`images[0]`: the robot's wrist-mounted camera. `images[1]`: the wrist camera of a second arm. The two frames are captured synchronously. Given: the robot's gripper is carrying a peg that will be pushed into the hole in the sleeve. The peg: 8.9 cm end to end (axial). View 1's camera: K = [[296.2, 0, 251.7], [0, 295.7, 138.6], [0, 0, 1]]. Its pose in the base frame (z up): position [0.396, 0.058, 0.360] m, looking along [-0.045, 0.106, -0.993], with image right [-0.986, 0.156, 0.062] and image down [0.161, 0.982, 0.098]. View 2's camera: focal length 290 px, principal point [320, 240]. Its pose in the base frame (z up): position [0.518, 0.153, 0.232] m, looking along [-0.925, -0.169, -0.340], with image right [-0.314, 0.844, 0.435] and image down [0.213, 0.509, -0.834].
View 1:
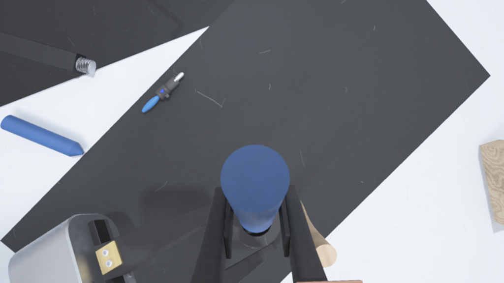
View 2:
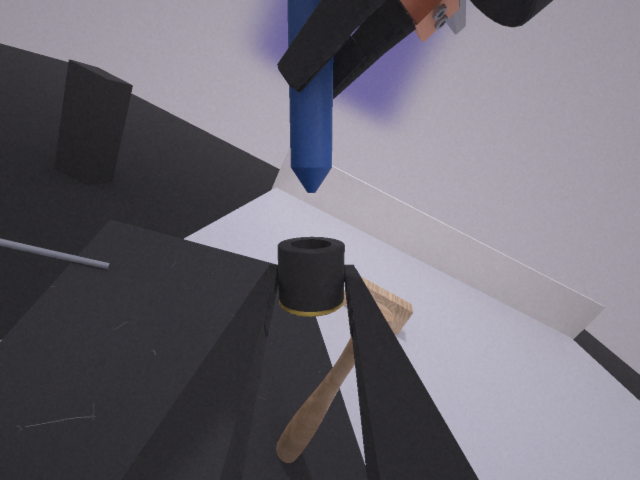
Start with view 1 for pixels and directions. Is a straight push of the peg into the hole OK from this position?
Yes. It's lined up and straight, so push it straight in.
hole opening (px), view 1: [256, 220]
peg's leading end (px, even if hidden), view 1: [256, 216]
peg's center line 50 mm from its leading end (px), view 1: [255, 201]
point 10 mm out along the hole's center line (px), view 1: [256, 218]
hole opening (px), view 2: [311, 243]
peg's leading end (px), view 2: [311, 192]
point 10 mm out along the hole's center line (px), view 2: [311, 222]
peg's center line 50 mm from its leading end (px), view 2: [310, 70]
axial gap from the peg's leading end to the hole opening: 2.37 cm
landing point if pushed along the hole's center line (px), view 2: [311, 243]
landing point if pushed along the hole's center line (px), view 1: [256, 220]
